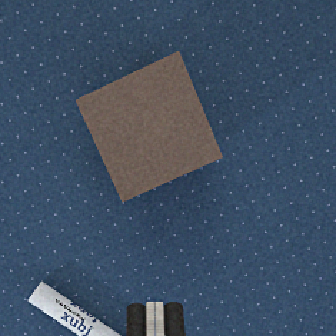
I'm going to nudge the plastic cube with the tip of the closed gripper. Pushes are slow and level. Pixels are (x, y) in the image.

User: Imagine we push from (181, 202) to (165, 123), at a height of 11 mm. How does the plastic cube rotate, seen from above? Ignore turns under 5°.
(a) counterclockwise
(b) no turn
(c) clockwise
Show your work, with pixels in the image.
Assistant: In the image, it goes mostly up.
The center of mass is at (149, 130).
The push's line passes right of the center of mass.
Pushing up, right of the center of mass, turns it counterclockwise.
Answer: a
